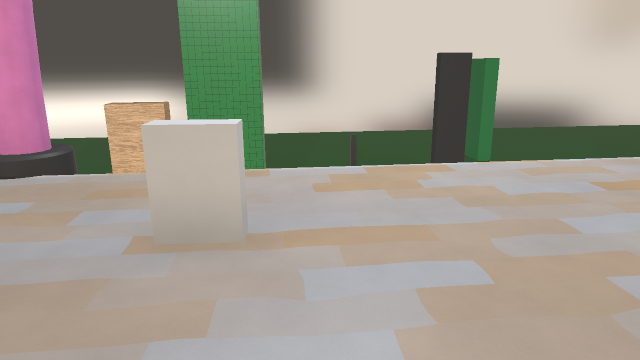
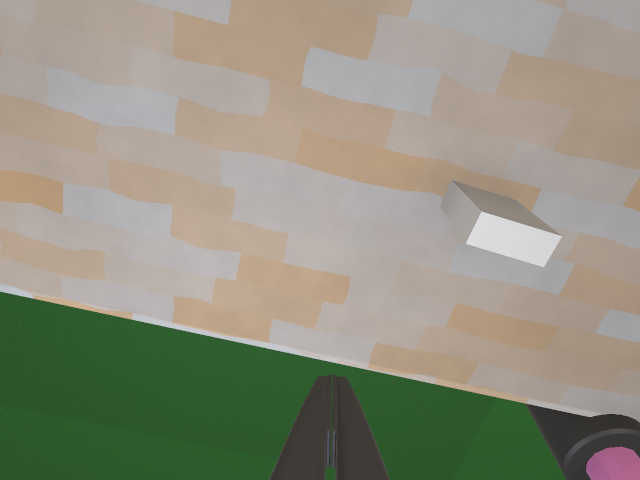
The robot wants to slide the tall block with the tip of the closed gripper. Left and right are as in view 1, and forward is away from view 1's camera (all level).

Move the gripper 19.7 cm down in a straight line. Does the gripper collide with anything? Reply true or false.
false
